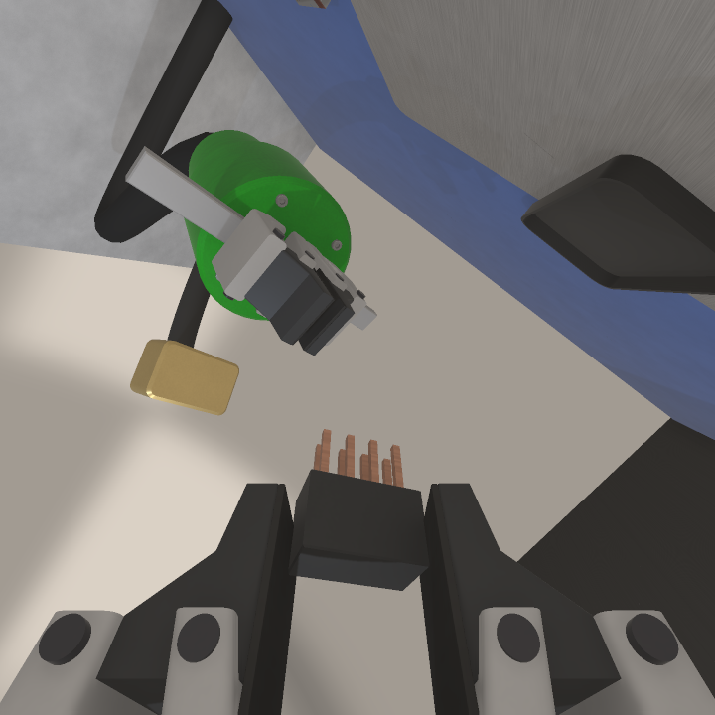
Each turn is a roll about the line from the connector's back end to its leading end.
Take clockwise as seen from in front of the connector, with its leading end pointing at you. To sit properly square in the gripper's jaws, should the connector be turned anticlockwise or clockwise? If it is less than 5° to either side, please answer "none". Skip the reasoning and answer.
Clockwise
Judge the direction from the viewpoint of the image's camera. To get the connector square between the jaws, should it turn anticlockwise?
Yes
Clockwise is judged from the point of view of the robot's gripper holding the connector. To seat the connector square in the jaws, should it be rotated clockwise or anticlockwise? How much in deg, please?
Anticlockwise, 19°
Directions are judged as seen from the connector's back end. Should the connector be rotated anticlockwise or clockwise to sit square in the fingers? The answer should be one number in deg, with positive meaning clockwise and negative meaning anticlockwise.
-19
